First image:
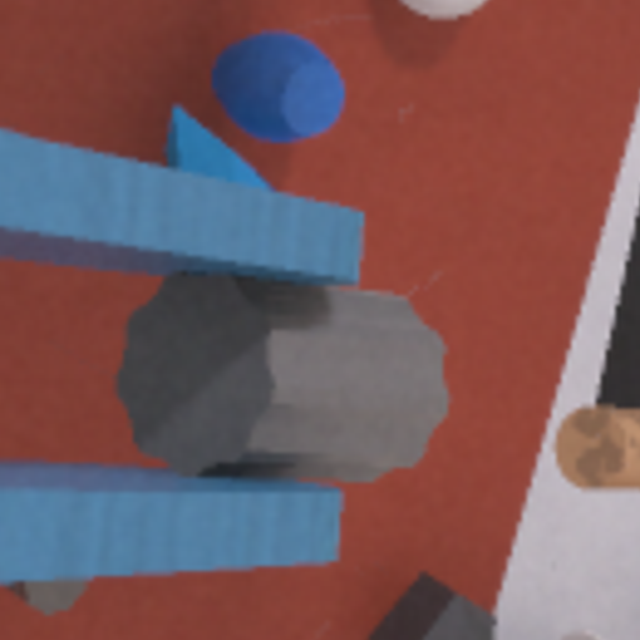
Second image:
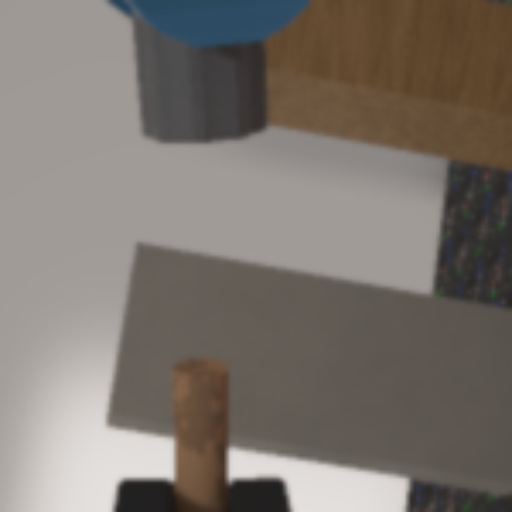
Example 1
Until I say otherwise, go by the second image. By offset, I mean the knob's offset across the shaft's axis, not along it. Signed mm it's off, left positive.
-0.8 mm
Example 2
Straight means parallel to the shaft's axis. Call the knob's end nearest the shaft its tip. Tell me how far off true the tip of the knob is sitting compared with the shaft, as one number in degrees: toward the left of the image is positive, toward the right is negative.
-3°
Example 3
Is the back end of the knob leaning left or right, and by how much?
Left, 3°
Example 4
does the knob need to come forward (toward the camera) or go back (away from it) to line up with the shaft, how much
back, 3.7 mm
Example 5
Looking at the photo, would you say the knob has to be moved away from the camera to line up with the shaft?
Yes
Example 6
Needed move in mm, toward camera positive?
-3.7 mm
